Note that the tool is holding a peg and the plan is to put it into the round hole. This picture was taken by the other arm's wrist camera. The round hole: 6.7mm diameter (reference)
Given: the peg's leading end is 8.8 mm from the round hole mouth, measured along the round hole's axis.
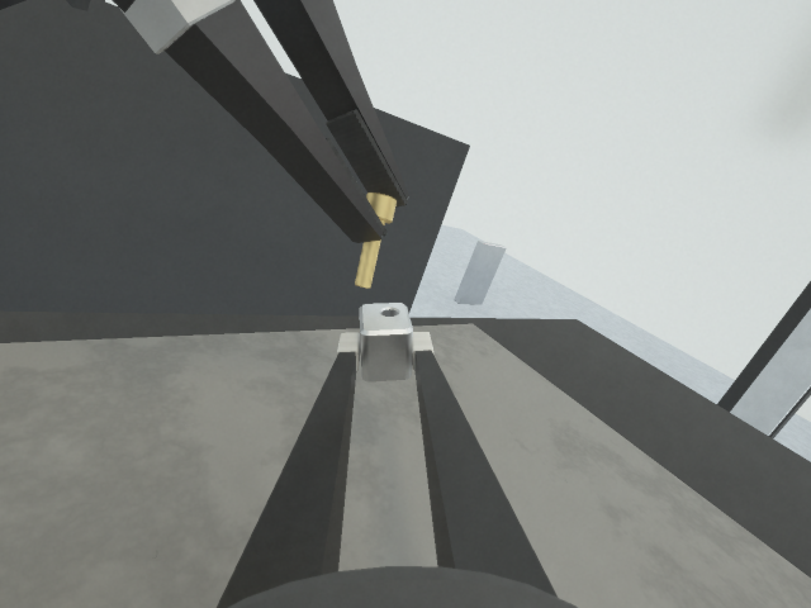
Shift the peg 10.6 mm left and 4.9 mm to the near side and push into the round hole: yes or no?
No. That move goes the wrong way. Tilt the peg's rear end 13° left and 23° to the near side, pivoting on its tip. Move the peg 10.6 mm right and 4.9 mm to the near side. Then slide it straight in.
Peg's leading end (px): (362, 286)
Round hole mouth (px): (389, 311)
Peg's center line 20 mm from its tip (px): (373, 236)
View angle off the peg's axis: 87°
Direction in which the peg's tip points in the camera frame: [-0.22, 0.97, 0.06]
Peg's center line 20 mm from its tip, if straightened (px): (360, 237)
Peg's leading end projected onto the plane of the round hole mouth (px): (363, 306)
